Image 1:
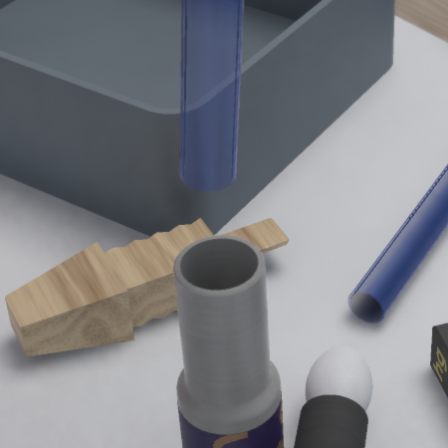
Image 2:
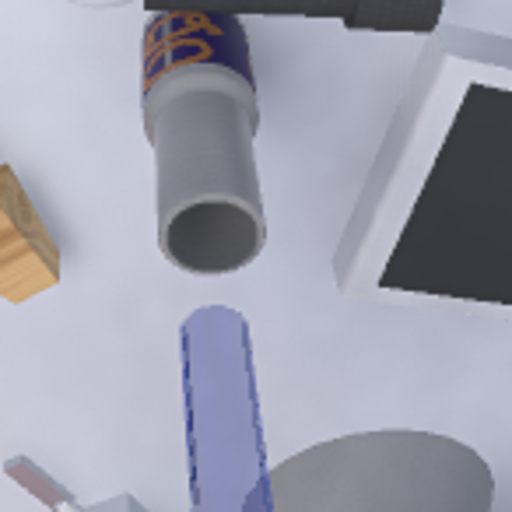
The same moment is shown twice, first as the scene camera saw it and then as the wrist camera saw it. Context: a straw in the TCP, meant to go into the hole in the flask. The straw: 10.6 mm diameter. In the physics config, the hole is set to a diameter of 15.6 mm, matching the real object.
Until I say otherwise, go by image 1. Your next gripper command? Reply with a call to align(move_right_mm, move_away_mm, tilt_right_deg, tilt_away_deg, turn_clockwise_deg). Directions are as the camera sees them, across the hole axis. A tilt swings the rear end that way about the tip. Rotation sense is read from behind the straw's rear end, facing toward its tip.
align(0.8, -1.3, -5, 1, 0)
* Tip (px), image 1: (207, 174)
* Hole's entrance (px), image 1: (219, 263)
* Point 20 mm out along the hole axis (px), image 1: (212, 183)
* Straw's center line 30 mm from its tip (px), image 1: (211, 37)
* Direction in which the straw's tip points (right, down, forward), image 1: [-0.09, 0.80, 0.60]
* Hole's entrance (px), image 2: (212, 237)
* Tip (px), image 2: (214, 332)
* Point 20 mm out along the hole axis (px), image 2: (220, 320)
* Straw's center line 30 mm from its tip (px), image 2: (228, 474)
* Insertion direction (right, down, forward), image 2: [-0.12, -0.53, 0.84]
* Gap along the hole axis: 21.4 mm
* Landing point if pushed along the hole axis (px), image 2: (205, 242)
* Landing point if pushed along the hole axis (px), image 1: (214, 259)
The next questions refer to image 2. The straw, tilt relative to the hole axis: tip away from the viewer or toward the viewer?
Away
